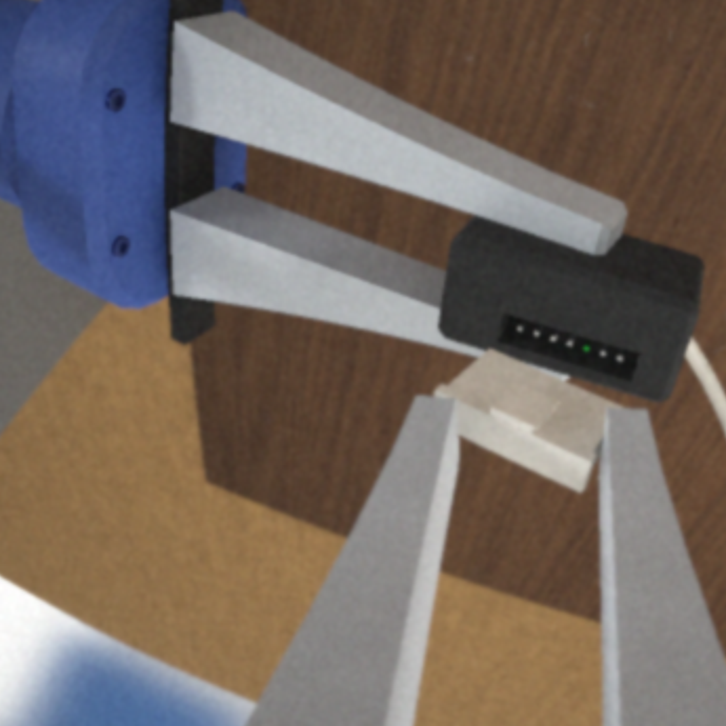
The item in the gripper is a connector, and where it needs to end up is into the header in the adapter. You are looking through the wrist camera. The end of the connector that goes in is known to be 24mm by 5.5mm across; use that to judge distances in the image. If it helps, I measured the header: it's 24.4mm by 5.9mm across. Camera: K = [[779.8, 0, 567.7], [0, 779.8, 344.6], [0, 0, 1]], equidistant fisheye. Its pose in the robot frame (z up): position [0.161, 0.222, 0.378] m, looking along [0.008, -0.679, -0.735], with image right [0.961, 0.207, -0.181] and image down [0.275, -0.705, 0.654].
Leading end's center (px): (552, 390)
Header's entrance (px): (567, 347)
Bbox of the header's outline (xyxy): [497, 313, 640, 382]
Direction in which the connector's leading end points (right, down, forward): [0.39, -0.41, 0.82]
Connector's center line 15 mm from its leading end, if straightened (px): (529, 444)
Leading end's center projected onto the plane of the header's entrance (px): (565, 359)
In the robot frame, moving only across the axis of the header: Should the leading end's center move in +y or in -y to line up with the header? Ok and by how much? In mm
+y, 2.4 mm
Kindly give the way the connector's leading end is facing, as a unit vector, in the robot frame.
[0.27, -0.19, -0.94]
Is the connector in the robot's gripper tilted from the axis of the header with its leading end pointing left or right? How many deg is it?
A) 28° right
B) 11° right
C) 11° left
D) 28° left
B
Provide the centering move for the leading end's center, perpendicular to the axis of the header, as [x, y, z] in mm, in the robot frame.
[-0.1, 2.4, -0.5]
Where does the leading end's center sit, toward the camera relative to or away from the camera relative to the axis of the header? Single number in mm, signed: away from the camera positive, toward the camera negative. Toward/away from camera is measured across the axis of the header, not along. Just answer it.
2.4
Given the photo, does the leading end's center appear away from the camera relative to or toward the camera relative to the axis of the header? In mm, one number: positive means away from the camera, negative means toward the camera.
2.4
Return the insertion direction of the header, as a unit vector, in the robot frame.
[0.07, -0.20, -0.98]
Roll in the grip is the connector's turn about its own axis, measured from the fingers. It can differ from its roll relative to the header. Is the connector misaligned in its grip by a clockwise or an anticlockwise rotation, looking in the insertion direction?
Clockwise
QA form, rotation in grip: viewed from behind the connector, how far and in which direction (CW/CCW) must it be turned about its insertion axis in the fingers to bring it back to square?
10° CCW
